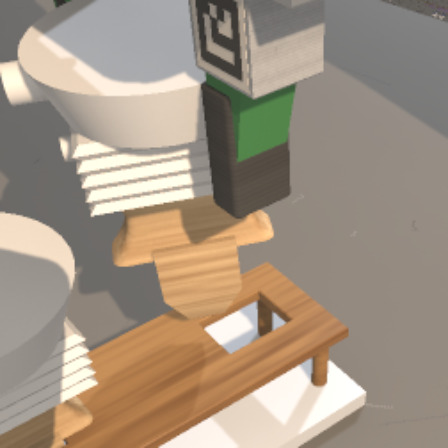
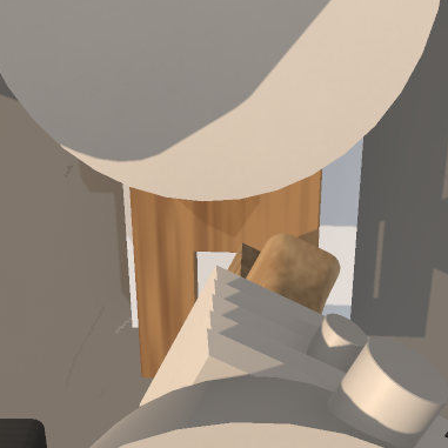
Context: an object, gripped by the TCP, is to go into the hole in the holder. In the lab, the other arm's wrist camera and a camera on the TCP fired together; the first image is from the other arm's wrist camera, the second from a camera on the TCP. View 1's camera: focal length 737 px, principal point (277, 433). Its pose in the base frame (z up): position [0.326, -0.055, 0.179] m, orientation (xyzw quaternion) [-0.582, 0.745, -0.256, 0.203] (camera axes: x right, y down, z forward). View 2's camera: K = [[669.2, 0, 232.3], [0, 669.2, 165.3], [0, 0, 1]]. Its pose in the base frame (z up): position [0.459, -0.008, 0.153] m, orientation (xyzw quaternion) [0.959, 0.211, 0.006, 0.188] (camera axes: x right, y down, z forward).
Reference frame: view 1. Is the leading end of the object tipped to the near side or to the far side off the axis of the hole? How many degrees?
0 degrees

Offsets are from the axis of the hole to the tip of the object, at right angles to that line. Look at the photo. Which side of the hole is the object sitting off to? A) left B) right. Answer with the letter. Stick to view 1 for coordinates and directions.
A

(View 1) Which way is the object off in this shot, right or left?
It's off to the left.

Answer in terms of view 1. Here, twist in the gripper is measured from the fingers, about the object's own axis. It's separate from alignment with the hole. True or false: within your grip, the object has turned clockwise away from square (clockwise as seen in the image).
True

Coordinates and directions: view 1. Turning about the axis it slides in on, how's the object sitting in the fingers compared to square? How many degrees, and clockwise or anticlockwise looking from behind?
27 degrees clockwise

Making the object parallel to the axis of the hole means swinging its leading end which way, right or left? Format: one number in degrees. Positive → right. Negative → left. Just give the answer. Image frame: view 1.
-3

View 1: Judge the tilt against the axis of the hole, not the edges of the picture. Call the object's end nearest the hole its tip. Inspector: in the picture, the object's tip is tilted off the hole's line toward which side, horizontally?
Right

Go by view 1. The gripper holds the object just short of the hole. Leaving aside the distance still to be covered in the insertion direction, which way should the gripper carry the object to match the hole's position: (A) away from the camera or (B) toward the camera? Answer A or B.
A

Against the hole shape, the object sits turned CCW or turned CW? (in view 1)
CW

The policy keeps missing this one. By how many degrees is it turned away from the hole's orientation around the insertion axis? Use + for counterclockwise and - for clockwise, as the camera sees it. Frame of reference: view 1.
-27°
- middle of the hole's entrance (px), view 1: (245, 320)
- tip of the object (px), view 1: (205, 307)
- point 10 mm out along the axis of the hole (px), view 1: (243, 294)
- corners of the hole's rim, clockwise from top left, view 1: (197, 322), (258, 290), (292, 319), (230, 353)
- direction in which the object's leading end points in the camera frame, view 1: [0.07, 0.61, 0.79]
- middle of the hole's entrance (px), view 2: (233, 299)
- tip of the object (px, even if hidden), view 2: (252, 277)
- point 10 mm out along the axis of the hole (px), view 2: (229, 326)
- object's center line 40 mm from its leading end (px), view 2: (249, 410)
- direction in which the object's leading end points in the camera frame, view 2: [0.04, -0.31, 0.95]
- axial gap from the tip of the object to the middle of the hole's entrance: 8 mm
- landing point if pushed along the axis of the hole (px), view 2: (254, 258)
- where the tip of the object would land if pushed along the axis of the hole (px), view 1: (207, 327)

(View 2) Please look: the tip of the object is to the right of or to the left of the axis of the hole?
right
